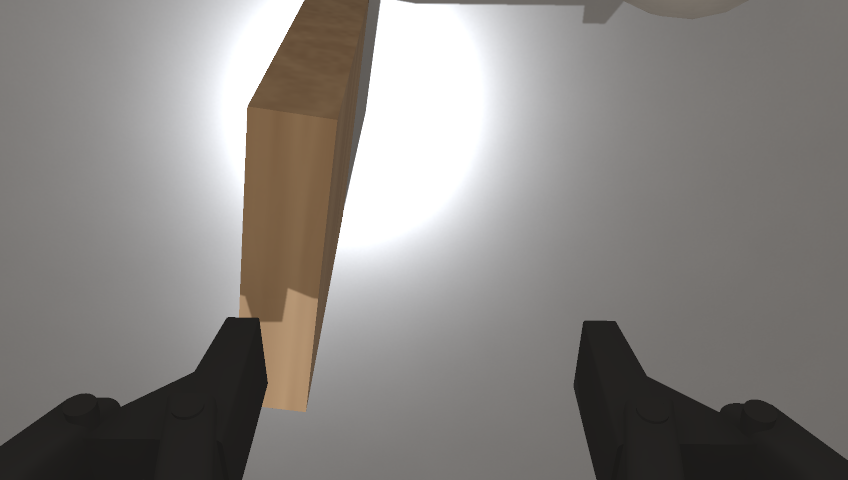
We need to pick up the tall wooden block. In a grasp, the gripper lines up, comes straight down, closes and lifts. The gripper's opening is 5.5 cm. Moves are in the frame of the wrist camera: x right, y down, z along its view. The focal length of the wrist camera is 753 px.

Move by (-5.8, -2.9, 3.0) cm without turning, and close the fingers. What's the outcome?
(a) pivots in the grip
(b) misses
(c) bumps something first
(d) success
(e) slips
c

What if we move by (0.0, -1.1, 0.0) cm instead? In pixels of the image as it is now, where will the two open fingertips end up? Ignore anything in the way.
(263, 290) and (577, 293)

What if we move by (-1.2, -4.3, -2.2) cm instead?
(148, 78) and (525, 81)

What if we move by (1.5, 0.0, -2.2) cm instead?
(331, 374) and (709, 378)

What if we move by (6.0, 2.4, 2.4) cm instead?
(579, 453) and (845, 456)

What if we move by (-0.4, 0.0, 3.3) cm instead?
(276, 329) and (527, 331)

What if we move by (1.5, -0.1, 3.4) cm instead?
(362, 322) and (612, 324)

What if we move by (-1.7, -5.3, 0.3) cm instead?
(172, 51) and (480, 54)

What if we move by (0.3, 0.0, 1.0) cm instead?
(292, 344) and (584, 346)
